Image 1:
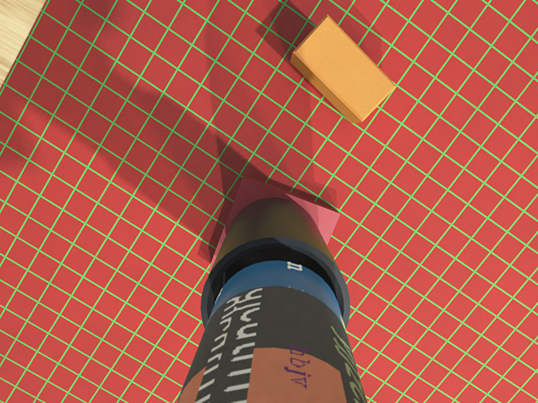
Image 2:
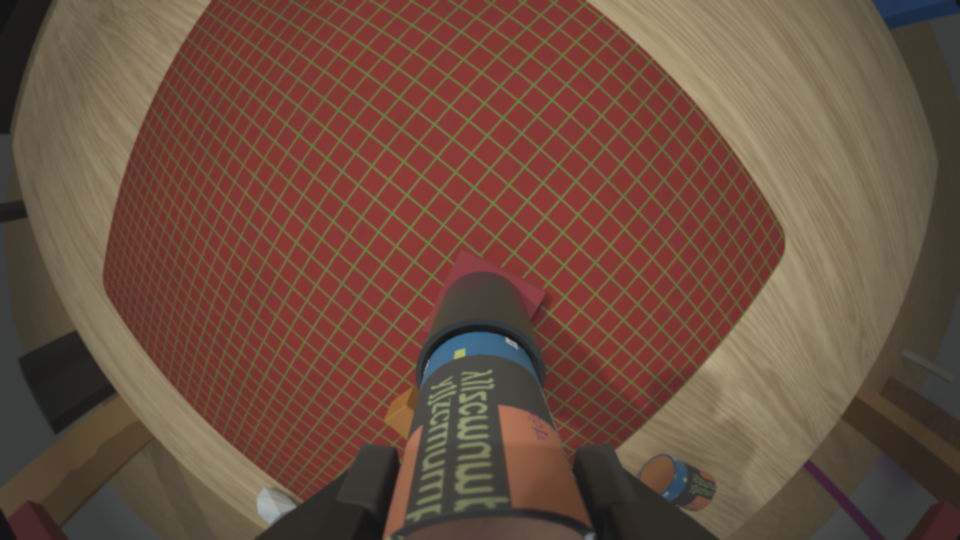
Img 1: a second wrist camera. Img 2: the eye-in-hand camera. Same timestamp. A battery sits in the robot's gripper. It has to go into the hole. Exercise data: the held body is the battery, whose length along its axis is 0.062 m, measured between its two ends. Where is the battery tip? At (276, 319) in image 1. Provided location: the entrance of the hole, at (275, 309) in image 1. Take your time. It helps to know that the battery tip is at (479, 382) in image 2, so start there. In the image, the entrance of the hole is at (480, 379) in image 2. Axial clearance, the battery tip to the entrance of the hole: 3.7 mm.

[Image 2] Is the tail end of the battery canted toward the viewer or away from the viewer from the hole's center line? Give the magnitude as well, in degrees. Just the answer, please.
toward, 2 deg
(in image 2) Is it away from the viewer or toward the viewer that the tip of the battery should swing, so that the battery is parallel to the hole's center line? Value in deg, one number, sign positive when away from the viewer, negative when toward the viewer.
-2
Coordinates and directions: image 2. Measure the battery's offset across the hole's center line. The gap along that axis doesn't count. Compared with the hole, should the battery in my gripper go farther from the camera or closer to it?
It should go farther from the camera.
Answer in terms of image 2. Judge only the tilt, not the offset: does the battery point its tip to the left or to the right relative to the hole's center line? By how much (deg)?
left, 2 deg
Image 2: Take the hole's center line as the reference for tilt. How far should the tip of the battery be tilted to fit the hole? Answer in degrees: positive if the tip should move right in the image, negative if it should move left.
+2°
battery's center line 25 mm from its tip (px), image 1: (273, 387)
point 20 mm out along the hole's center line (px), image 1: (276, 352)
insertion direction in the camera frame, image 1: [0.00, -0.18, 0.98]
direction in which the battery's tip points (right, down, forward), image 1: [0.04, -0.21, 0.98]
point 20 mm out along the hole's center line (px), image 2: (479, 418)
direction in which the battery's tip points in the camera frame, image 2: [-0.04, -0.19, 0.98]
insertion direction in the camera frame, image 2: [0.00, -0.22, 0.98]
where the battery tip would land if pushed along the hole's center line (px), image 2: (479, 376)
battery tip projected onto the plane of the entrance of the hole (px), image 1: (276, 312)
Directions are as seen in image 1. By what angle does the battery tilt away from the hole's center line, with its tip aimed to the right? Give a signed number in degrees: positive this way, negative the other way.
2
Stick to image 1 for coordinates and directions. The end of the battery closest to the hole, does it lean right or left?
It leans right.
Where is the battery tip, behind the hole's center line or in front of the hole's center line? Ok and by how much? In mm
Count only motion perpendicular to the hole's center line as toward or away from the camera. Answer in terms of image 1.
behind, 1.0 mm
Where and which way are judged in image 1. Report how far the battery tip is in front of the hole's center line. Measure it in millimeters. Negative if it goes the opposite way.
-1.0
